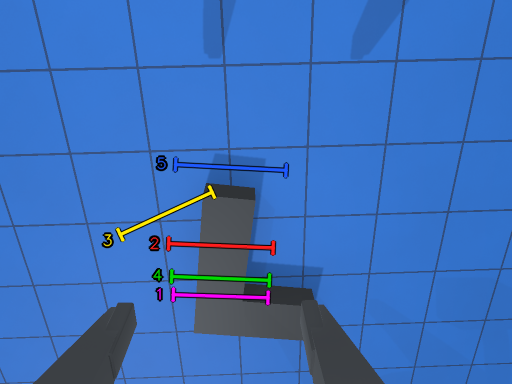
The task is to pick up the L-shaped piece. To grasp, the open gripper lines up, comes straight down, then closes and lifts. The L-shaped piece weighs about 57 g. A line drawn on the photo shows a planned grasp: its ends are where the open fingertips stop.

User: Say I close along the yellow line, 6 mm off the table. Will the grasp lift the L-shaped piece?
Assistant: No
